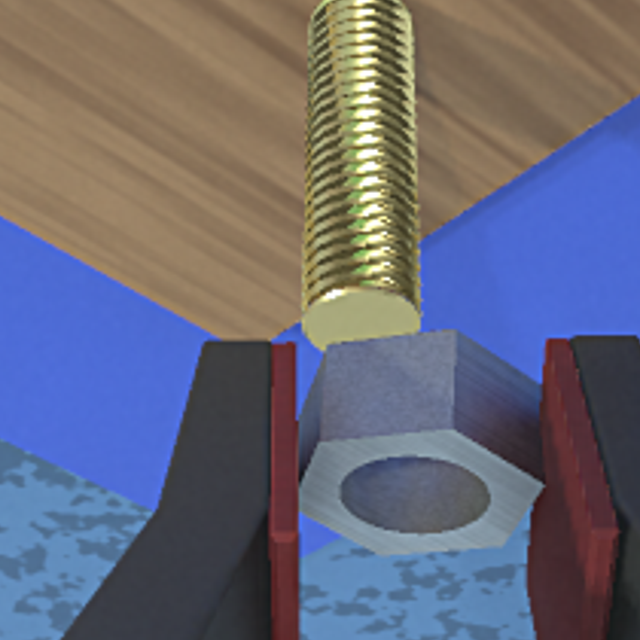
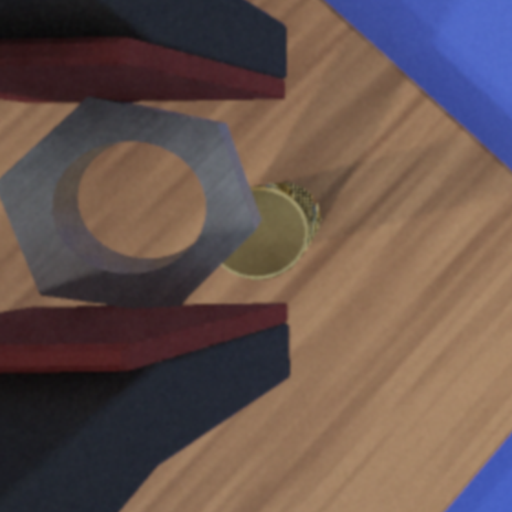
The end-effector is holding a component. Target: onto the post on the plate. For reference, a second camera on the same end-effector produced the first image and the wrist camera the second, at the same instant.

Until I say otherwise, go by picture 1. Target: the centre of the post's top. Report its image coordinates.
[361, 327]
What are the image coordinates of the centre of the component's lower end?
[419, 397]
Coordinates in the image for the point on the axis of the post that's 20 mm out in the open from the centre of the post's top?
[361, 538]
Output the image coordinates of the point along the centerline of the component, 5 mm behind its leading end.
[416, 454]
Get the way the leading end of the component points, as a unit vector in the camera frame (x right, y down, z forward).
[0.09, -0.84, 0.54]
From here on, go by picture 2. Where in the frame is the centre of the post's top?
[258, 233]
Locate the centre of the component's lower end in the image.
[149, 198]
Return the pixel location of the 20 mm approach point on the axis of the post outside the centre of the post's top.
[235, 248]
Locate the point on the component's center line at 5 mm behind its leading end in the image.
[138, 203]
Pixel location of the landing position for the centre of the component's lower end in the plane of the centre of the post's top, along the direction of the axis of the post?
[174, 194]
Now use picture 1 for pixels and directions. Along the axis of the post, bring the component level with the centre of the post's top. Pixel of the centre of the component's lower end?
[416, 266]
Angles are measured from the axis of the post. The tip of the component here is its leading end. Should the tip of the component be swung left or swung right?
It should be swung left.
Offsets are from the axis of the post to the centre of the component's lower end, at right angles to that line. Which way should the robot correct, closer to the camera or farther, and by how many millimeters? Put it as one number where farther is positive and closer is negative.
+7.5 mm
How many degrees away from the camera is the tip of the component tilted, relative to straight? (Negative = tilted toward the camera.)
-1.6°
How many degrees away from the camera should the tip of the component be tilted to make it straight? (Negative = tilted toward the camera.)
1.6°
